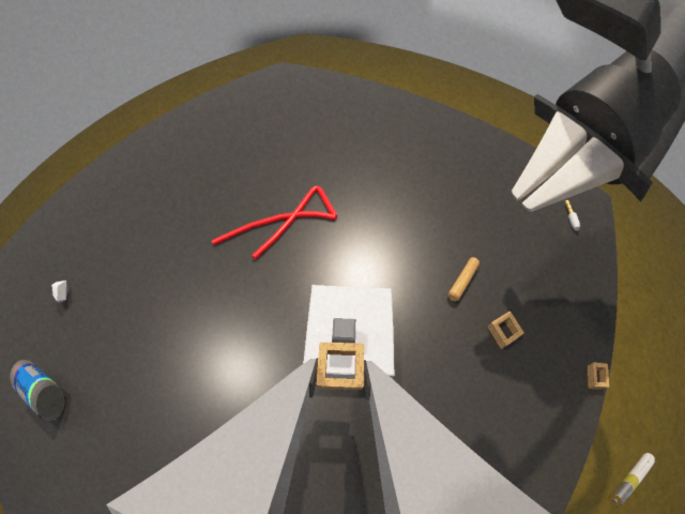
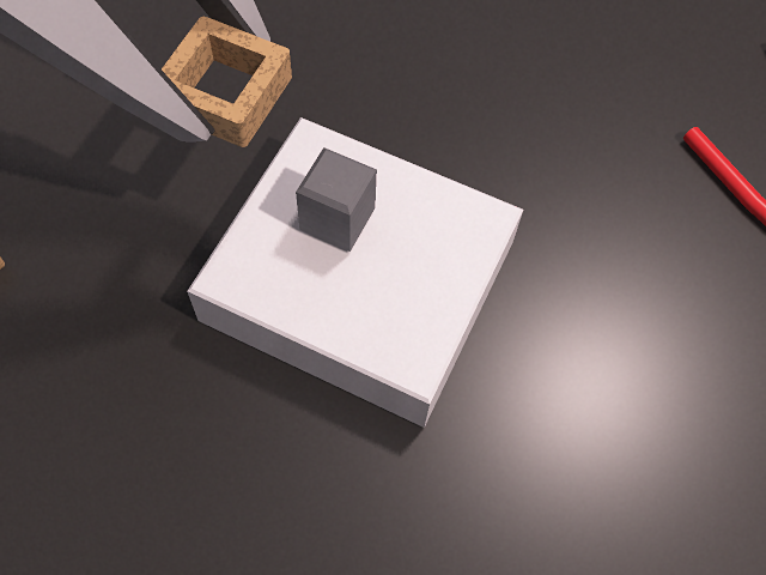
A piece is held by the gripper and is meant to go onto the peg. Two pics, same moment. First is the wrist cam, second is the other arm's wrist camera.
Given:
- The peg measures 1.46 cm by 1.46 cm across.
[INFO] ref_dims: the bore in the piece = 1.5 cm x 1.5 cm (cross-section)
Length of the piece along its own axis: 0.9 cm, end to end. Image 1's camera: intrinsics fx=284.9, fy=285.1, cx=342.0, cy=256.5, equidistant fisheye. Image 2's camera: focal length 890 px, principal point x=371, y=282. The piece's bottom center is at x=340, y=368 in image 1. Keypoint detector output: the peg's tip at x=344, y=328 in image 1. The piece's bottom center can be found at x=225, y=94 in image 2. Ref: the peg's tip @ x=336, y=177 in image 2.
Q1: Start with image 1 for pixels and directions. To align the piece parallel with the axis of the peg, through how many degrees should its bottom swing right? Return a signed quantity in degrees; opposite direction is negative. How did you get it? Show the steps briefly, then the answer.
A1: Bottom at x=340, y=368
10 mm back along its center line: x=340, y=363
If it were straight, that would be at x=340, y=363
The difference has a component of 0.0 px left
At about 1.99 px/mm, that's 0.0 / 1.99 = 0.0 mm
Its rear end leans asin(0.0 / 10) = 0° that way
=> 0

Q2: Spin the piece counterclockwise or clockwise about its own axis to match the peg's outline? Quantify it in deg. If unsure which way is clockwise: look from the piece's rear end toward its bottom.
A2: clockwise, 1°

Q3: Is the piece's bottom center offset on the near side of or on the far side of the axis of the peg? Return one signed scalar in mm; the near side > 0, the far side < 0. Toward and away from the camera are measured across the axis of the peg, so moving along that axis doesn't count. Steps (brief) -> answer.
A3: Image 1: bottom at x=340, y=368, peg at x=344, y=328
Image 2: bottom at x=225, y=94, peg at x=336, y=177
Let g be the gap along the axis, d the offset away from image 1's camera, and s the offset to the right in image 1
s ≈ -0.8 mm
In image 1 it looks -22.0 mm out along the axis: 0.37 g + 0.93 d + 0.01 s = -22.0
In image 2 it looks 19.9 mm out along the axis: 0.55 g - 0.4 d - 0.73 s = 19.9
Solving: g = 13.9 mm, d = -29.2 mm
=> 29.2

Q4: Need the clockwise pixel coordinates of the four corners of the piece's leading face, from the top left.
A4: x=320, y=347, x=362, y=348, x=362, y=390, x=317, y=388

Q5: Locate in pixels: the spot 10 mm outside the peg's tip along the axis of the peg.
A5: x=344, y=322

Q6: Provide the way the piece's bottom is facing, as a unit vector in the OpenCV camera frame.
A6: [-0.01, 0.58, 0.81]

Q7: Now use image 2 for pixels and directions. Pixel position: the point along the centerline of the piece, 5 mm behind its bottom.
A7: x=223, y=80

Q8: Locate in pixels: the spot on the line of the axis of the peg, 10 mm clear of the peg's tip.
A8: x=335, y=153

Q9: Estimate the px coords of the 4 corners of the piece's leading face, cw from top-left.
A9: x=207, y=42, x=293, y=76, x=245, y=149, x=156, y=112

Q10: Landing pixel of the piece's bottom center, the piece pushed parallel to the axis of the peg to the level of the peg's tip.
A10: x=233, y=130

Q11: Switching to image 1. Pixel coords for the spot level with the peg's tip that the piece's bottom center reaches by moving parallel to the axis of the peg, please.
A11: x=340, y=373
